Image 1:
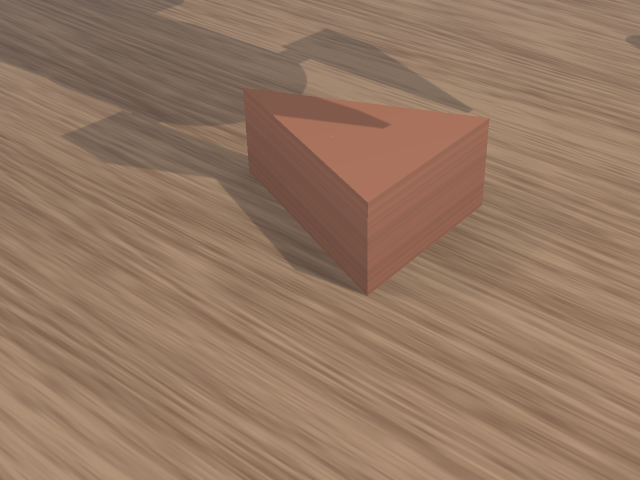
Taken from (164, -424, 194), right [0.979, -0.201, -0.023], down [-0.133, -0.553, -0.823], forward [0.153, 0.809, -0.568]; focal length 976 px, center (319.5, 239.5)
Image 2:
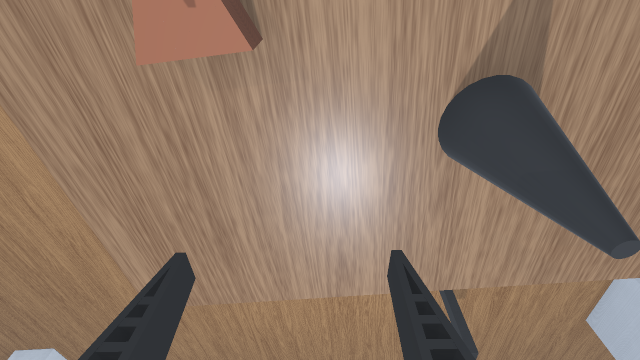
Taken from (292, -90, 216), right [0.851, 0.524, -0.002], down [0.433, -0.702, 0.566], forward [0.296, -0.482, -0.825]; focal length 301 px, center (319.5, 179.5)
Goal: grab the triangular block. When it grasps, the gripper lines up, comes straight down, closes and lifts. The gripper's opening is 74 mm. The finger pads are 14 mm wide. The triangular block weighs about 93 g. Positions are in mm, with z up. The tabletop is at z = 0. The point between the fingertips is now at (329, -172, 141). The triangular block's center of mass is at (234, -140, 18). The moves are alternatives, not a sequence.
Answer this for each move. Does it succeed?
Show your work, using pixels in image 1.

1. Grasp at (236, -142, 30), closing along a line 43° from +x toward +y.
Open fingertips: (307, 199) and (425, 108)
Their height above the table: 30 mm
Way in: clear.
The fingers overlap it by 6 mm from their tips.
Width at the pads: 54 mm
Once gripped, the pads press on it about 20° from head-on.
Weight: about 93 g
Center of mass: (363, 177), 4 mm horizontally from the middle of where it's gripped
The pads can hold that.
Answer: Yes

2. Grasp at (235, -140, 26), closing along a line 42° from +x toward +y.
Open fingertips: (301, 206) and (422, 116)
Their height above the table: 26 mm
Way in: clear.
The fingers overlap it by 10 mm from their tips.
Width at the pads: 52 mm
Once gripped, the pads press on it about 20° from head-on.
Weight: about 93 g
Center of mass: (363, 177), 2 mm horizontally from the middle of where it's gripped
The pads can hold that.
Answer: Yes

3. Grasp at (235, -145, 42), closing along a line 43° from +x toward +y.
Open fingertips: (305, 170) and (427, 81)
Their height above the table: 42 mm
Way in: clear.
Between the pads: nothing. They close 6 mm short of it.
Answer: No

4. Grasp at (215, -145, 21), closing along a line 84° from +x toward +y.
Open fingertips: (304, 133) and (323, 247)
Their height above the table: 21 mm
Way in: a finger hits the triangular block at (282, 100).
Answer: No

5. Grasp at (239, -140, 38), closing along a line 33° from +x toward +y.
Open fingertips: (298, 163) and (449, 88)
Their height above the table: 38 mm
Way in: clear.
Between the pads: nothing. They close 3 mm short of it.
Answer: No

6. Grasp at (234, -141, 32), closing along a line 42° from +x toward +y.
Open fingertips: (299, 190) and (421, 101)
Their height above the table: 32 mm
Way in: clear.
The fingers overlap it by 3 mm from their tips.
Width at the pads: 52 mm
Once gripped, the pads press on it about 20° from head-on.
Weight: about 93 g
Center of mass: (363, 177), 2 mm horizontally from the middle of where it's gripped
The pads can hold that.
Answer: Yes
